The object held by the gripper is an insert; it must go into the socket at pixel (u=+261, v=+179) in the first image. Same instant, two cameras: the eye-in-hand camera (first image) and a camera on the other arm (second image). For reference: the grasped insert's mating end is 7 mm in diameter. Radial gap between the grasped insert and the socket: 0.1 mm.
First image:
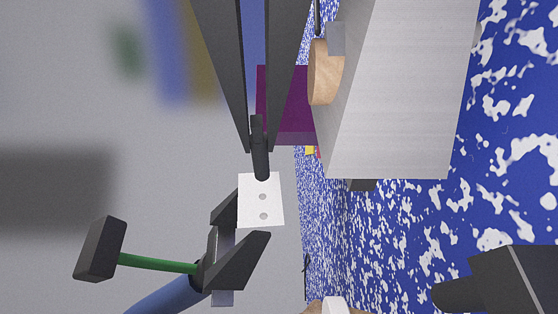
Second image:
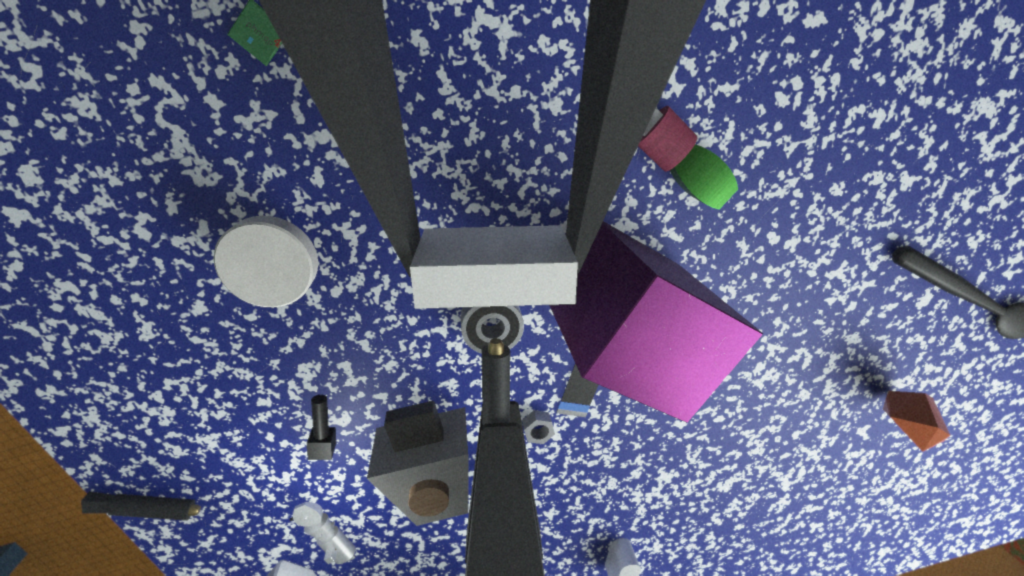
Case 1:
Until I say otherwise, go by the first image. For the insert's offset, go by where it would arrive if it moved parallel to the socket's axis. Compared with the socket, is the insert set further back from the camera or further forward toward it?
Further forward
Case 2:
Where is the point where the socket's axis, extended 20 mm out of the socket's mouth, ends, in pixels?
(261, 166)
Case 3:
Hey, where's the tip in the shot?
(262, 178)
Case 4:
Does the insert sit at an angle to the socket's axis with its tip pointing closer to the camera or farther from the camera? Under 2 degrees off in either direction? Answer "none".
none
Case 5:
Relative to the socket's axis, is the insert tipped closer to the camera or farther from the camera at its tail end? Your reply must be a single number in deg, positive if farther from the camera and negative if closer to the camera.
-1
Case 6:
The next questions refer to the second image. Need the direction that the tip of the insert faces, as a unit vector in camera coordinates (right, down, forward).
[0.01, -0.91, -0.40]
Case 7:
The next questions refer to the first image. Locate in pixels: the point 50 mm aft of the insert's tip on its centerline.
(258, 136)
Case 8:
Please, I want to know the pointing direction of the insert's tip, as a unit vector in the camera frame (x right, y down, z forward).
[0.01, 0.63, 0.77]
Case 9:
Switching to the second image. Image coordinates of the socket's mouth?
(545, 277)
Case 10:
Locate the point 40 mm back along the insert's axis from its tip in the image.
(496, 415)
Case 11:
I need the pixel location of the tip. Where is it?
(495, 341)
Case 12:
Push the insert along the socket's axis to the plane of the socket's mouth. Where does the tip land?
(494, 278)
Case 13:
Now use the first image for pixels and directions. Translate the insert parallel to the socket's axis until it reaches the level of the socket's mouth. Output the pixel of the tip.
(263, 197)
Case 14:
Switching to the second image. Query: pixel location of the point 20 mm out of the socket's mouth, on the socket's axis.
(544, 321)
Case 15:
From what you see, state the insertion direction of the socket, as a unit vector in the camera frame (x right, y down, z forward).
[-0.01, -0.90, -0.44]
